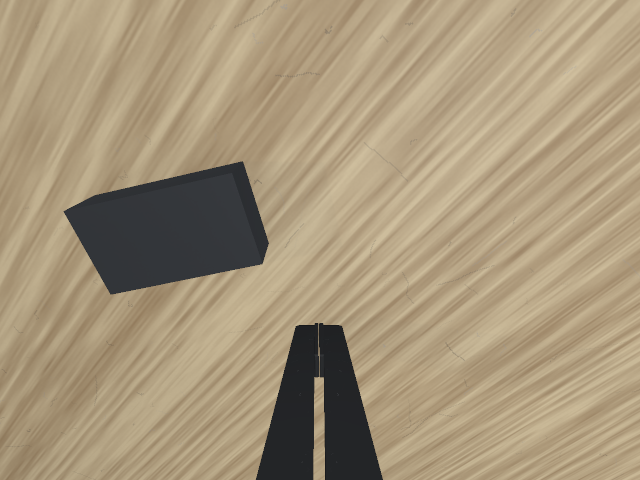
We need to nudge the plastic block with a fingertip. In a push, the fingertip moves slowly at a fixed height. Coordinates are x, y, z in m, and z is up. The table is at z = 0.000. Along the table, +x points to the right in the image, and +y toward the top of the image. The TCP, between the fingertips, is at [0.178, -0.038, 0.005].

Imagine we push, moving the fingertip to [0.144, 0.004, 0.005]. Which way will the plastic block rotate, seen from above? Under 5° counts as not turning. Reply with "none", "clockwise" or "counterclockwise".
counterclockwise

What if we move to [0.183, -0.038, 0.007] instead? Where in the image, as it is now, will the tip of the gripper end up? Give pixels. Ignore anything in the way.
[331, 338]

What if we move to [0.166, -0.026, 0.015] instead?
[283, 325]

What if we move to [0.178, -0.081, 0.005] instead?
[319, 412]
